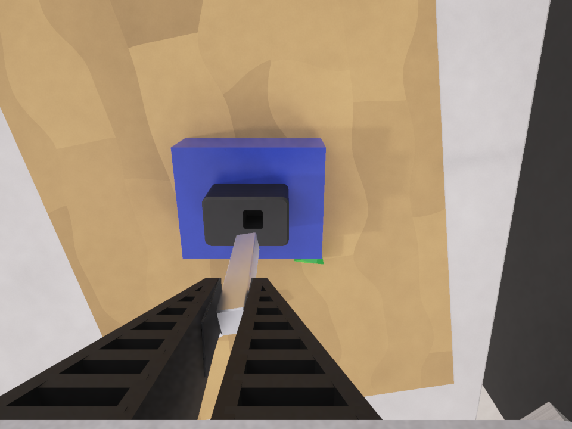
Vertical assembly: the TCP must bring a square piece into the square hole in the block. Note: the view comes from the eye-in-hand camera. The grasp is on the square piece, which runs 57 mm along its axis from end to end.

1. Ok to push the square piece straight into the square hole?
No. Twist the square piece 8° clockwise, as seen from its tail end. Then push it straight in.
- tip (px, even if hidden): x=247, y=242
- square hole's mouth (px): x=253, y=219
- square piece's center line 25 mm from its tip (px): x=242, y=270
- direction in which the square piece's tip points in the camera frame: [-0.01, -0.35, 0.94]
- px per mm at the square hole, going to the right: 2.0
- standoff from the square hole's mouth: 2.68 cm
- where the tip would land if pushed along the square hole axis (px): x=252, y=220
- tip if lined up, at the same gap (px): x=248, y=241
